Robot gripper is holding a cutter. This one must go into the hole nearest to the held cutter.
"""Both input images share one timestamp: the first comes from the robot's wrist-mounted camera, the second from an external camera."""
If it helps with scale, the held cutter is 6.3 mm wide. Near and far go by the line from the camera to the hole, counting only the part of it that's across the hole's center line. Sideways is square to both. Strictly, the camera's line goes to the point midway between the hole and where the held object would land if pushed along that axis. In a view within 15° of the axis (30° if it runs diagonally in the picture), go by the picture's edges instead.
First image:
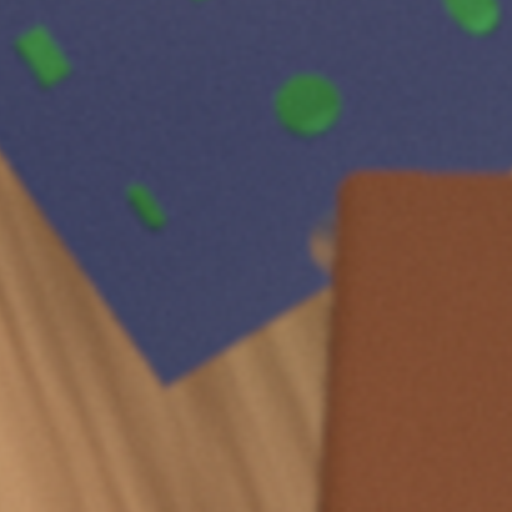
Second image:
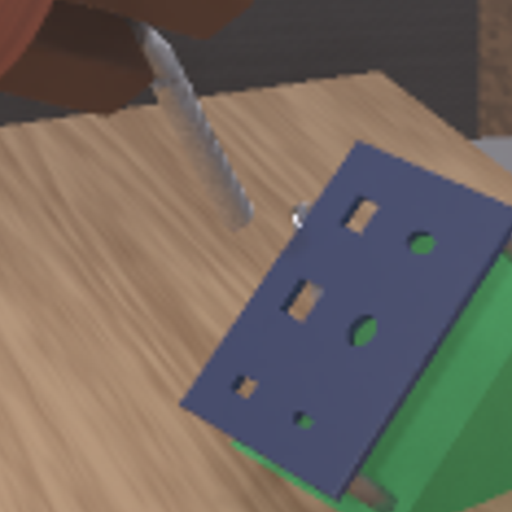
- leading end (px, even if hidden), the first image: (342, 241)
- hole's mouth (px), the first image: (308, 106)
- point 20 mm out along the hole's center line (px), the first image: (311, 156)
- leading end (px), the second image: (239, 220)
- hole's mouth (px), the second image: (362, 330)
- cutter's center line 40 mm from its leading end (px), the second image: (153, 52)
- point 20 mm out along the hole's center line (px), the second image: (303, 283)
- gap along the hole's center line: 43.8 mm
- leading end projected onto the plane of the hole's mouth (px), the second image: (372, 328)
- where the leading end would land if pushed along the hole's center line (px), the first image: (329, 115)
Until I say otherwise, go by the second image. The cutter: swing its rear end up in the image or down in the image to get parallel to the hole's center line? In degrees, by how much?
down, 20 degrees
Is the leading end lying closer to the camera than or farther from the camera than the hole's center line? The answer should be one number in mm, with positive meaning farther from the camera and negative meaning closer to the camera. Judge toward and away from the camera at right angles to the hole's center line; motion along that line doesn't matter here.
-1.9
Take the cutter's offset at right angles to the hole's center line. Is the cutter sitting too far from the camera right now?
No
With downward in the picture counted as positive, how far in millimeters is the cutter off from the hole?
-1.7 mm
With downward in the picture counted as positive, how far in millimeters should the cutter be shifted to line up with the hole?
+1.7 mm
